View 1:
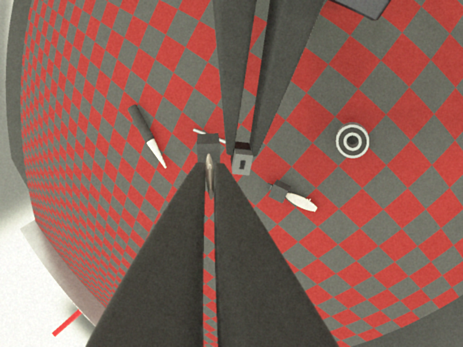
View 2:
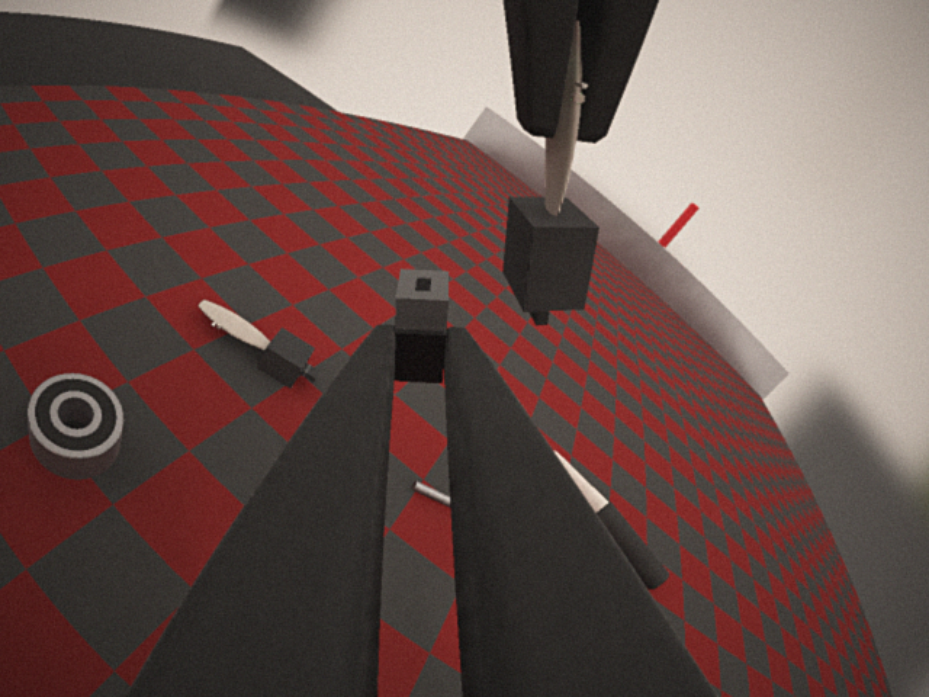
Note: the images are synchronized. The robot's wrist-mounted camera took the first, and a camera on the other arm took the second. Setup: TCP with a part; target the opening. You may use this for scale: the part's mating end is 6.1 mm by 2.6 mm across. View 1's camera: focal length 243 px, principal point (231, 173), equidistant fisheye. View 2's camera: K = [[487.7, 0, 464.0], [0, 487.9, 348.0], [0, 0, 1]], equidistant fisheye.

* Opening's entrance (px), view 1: (242, 164)
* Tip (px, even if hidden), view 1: (208, 142)
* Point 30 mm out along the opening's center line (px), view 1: (248, 189)
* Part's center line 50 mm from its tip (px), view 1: (210, 182)
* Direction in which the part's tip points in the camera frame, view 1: [-0.11, -0.47, 0.87]
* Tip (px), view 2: (537, 318)
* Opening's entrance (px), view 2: (423, 283)
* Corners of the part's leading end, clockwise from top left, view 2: (527, 311), (539, 310), (547, 325), (535, 326)
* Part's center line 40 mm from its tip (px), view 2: (561, 128)
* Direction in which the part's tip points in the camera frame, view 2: [-0.04, 0.82, 0.58]
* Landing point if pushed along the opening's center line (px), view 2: (537, 319)
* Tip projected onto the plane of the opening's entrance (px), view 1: (208, 142)
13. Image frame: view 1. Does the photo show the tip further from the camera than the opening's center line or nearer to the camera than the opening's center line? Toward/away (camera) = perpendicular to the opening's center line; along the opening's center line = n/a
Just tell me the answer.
Nearer
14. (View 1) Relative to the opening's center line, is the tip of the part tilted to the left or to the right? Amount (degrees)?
Left, 2°
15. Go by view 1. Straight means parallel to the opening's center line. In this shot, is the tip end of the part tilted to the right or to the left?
It's tilted to the left.
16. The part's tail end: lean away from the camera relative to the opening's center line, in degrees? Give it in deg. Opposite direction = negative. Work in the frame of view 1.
-1
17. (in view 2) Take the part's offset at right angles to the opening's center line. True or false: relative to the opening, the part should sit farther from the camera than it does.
True
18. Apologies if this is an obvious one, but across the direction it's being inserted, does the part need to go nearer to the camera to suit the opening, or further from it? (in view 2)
further
